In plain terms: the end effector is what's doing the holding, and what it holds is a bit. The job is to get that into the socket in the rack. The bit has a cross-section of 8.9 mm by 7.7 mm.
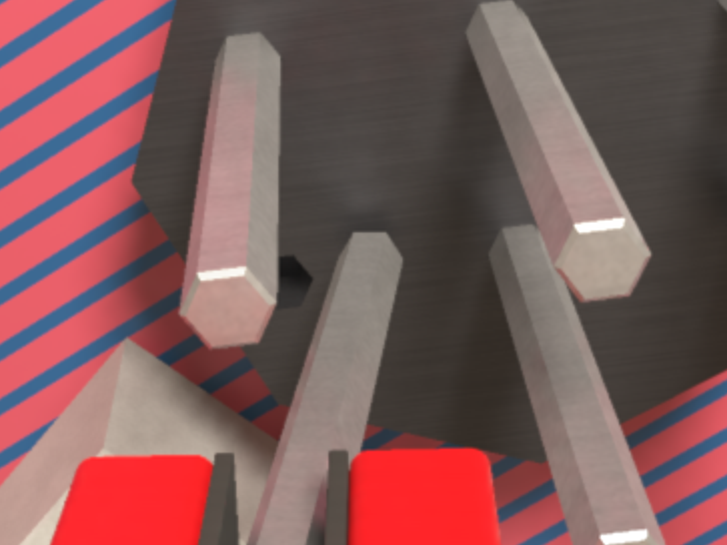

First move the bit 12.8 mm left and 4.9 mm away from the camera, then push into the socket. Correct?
No. Swing the bit's rear end 9 degrees right, pivoting on its tip. Twist it 5 degrees counterclockwise, as seen from its rear end. Then make that move, and guide it straight in.
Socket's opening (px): (280, 282)
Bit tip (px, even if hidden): (371, 257)
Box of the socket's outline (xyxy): [249, 255, 312, 310]
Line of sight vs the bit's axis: 24 degrees
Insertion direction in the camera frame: [-0.03, -0.32, 0.95]
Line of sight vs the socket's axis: 26 degrees
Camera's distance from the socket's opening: 22.4 cm
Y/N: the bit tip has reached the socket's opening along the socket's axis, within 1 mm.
No
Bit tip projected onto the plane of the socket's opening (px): (369, 246)
